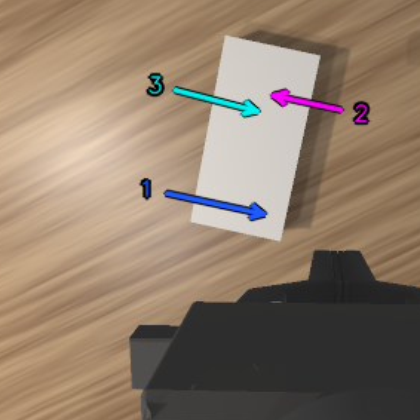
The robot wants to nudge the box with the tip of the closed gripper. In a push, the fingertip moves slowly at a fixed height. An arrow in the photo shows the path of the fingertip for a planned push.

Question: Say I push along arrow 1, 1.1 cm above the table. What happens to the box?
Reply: It slides, and turns counterclockwise by about 40° (seen from above).

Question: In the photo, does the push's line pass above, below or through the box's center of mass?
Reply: Below it

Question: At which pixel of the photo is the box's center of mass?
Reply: (256, 139)

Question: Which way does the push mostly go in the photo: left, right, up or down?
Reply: right
